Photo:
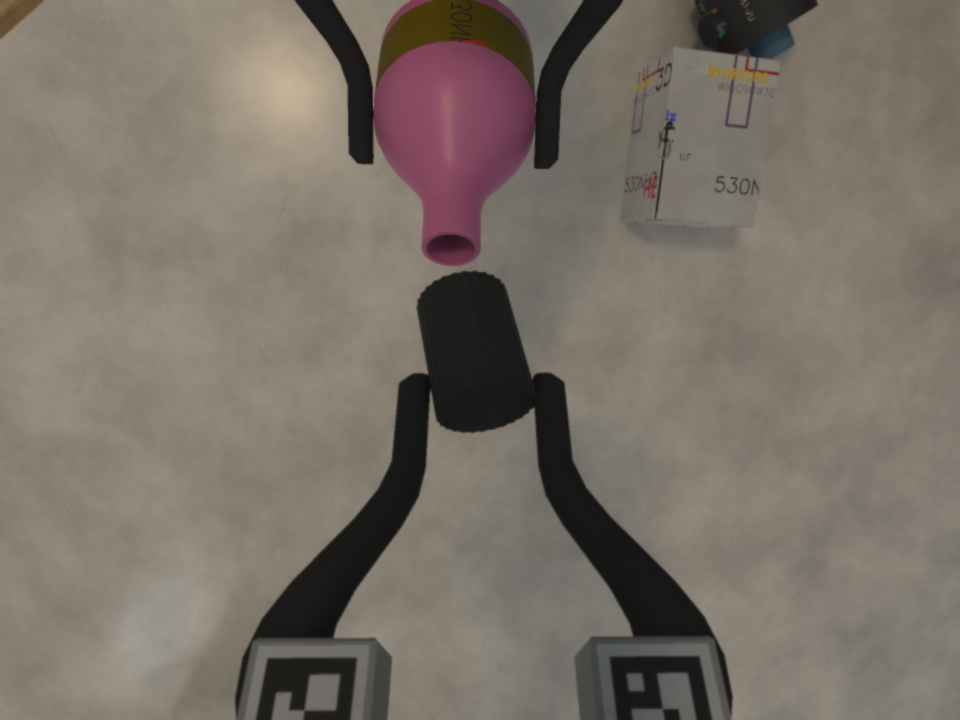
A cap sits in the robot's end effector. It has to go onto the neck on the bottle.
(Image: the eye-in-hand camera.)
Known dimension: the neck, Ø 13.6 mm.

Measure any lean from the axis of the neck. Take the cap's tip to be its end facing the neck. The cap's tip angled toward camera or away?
away
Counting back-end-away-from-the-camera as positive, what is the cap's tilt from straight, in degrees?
-7.5 degrees
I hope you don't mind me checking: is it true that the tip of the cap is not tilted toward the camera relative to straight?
Yes
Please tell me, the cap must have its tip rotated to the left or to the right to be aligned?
To the right.
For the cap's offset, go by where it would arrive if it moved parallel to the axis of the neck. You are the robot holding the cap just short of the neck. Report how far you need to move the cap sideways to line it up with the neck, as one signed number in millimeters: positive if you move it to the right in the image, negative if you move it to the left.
-3 mm
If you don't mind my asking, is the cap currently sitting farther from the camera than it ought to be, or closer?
closer
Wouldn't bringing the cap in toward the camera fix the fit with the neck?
No
